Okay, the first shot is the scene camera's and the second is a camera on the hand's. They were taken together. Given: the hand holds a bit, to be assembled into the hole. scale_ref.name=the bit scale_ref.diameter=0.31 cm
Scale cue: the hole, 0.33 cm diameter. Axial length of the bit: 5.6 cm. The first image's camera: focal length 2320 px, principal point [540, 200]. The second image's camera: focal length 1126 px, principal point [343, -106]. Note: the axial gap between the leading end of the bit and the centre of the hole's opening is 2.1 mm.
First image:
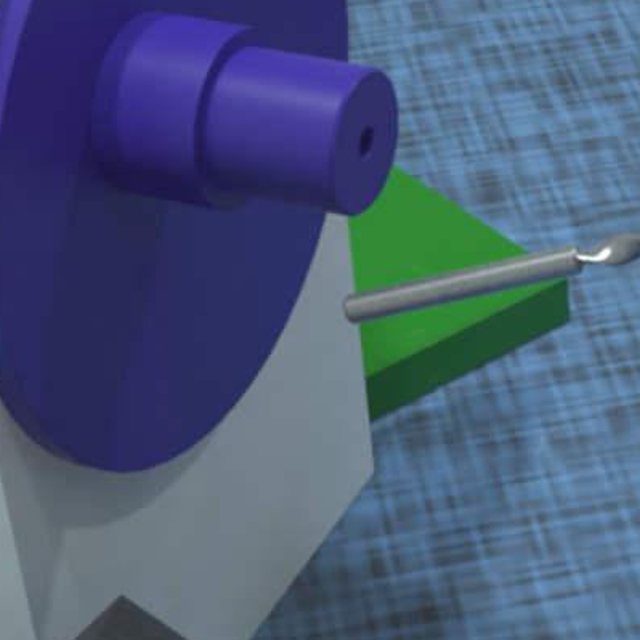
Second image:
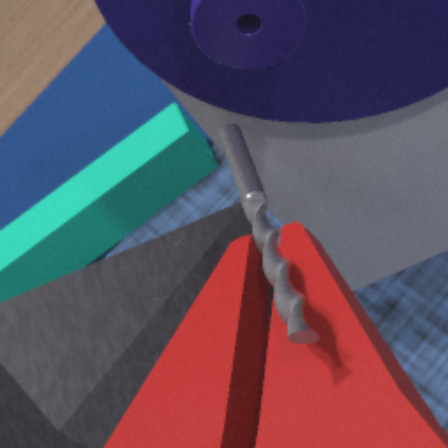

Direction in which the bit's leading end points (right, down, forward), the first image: [-0.95, 0.22, 0.23]
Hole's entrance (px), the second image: [249, 24]
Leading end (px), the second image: [230, 132]
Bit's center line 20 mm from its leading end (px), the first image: [531, 269]
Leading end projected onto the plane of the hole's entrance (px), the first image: [330, 306]
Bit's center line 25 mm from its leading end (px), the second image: [255, 203]
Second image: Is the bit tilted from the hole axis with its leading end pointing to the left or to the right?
Left
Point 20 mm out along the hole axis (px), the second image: [251, 126]
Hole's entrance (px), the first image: [367, 142]
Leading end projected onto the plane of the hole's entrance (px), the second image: [230, 122]
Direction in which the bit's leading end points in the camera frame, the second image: [-0.22, -0.13, 0.97]
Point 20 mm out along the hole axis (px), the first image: [543, 175]
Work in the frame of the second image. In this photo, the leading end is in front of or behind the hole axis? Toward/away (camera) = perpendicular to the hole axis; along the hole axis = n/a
Behind
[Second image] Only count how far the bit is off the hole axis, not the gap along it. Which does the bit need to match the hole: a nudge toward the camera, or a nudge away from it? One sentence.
It needs a nudge toward the camera.
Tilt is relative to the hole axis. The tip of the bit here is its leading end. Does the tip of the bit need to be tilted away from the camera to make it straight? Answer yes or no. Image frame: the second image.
no
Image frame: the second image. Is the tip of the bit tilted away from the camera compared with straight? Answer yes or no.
yes
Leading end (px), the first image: [348, 310]
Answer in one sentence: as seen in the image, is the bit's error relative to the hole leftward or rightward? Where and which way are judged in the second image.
Its error is leftward.
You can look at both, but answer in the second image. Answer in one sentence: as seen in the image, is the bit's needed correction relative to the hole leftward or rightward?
Its needed correction is rightward.
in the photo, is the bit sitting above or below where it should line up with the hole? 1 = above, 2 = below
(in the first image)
2
